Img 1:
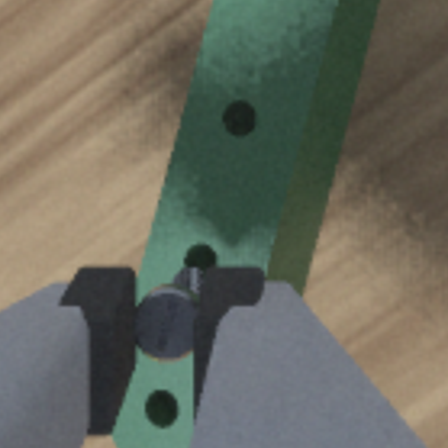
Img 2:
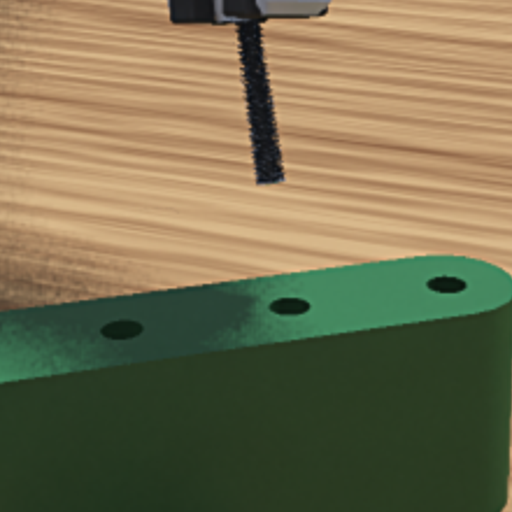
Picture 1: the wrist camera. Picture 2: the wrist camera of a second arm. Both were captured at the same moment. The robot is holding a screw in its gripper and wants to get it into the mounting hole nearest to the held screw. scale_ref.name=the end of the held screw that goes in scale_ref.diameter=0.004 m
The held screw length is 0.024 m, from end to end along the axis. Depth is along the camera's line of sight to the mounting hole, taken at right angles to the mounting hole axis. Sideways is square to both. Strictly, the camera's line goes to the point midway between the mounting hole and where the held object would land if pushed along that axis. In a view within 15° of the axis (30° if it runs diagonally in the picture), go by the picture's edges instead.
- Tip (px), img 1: [188, 282]
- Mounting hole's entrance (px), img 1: [201, 262]
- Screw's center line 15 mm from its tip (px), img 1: [176, 307]
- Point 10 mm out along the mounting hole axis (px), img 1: [175, 274]
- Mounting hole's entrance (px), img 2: [289, 306]
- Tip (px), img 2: [271, 182]
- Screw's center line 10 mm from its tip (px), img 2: [259, 102]
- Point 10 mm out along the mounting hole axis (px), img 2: [289, 232]
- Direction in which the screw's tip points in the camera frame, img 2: [0.14, 0.99, 0.06]
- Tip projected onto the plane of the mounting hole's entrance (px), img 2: [272, 295]
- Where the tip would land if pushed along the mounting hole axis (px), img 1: [227, 262]
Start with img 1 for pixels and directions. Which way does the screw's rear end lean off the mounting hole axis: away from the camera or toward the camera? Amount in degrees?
13.7 deg toward
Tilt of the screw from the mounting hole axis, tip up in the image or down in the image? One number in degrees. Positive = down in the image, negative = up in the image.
-7.0
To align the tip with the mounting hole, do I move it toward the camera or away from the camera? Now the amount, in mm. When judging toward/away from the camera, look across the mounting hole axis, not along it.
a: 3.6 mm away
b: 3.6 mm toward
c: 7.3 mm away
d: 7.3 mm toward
a
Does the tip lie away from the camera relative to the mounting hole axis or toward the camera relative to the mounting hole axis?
Toward
